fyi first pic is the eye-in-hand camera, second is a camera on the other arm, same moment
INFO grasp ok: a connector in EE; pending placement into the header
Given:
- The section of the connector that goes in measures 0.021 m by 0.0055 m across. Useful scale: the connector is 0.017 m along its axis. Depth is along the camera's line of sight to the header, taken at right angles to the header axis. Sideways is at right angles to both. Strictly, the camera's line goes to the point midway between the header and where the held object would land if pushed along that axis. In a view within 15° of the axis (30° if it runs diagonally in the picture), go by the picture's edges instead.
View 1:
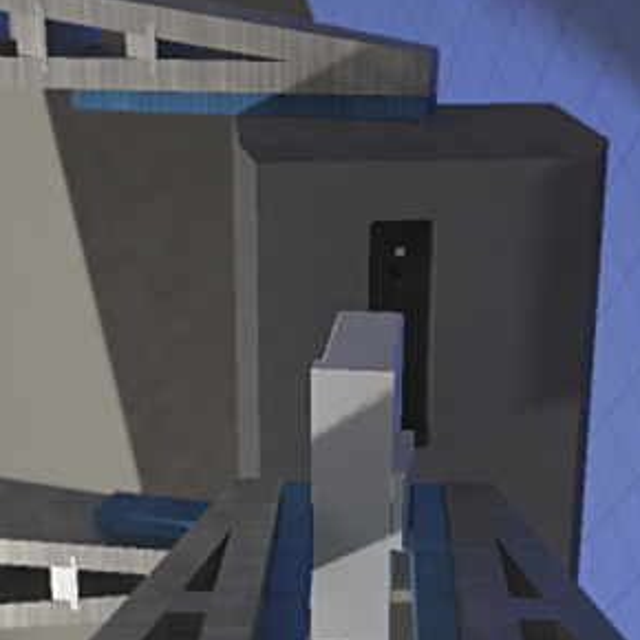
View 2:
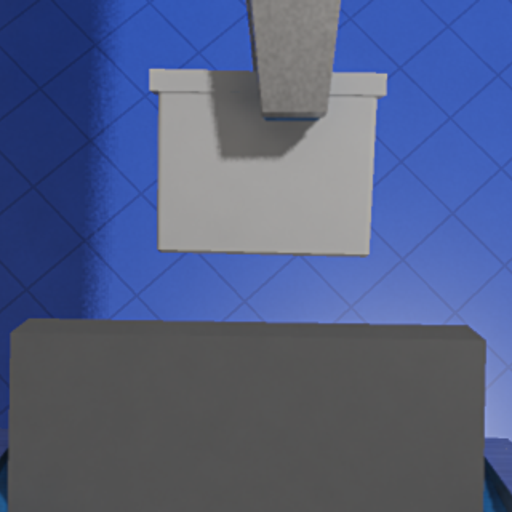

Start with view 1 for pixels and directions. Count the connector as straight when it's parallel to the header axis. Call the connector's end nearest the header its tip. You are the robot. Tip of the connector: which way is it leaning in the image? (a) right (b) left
a
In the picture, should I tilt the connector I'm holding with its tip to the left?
Yes
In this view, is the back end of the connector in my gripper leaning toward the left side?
Yes
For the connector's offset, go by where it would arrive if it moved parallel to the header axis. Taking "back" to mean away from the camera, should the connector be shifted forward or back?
forward
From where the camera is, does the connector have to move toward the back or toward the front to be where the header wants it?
front
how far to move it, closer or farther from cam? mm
closer, 4.1 mm
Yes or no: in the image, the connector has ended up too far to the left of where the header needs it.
Yes
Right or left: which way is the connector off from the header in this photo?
It's off to the left.
